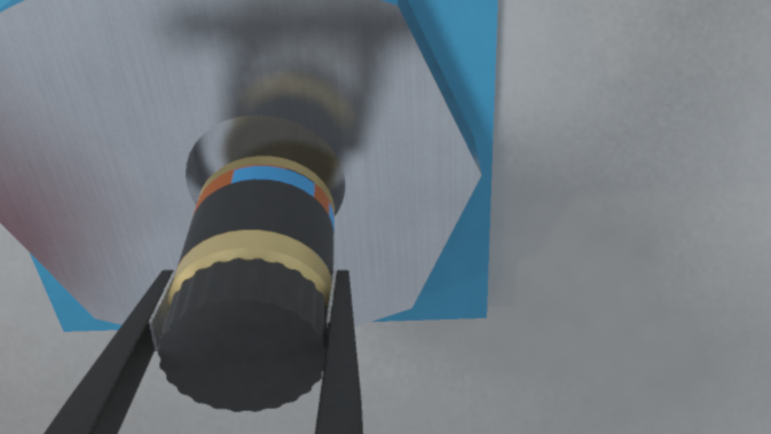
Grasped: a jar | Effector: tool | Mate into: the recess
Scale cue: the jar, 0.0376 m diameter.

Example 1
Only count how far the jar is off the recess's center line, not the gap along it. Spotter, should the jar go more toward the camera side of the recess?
Yes

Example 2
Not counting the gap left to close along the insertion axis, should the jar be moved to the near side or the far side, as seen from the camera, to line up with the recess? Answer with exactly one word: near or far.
near

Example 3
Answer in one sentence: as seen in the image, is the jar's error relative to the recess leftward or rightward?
Its error is rightward.

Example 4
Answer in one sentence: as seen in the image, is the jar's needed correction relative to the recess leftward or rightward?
Its needed correction is leftward.

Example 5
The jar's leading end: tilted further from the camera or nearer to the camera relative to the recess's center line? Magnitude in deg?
1° further

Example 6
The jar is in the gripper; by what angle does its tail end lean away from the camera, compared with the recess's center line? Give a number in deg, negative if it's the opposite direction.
-1

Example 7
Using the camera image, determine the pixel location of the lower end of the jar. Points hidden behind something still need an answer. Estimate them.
[267, 207]

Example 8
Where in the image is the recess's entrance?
[265, 183]

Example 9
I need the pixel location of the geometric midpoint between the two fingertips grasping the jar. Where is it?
[257, 281]

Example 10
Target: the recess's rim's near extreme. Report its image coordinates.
[283, 118]

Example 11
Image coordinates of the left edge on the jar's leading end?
[207, 195]

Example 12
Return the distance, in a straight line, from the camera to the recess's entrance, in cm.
18.9 cm

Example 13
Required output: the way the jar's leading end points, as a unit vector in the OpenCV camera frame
[-0.07, -0.51, 0.86]

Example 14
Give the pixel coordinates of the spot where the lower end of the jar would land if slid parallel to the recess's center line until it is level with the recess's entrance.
[268, 202]
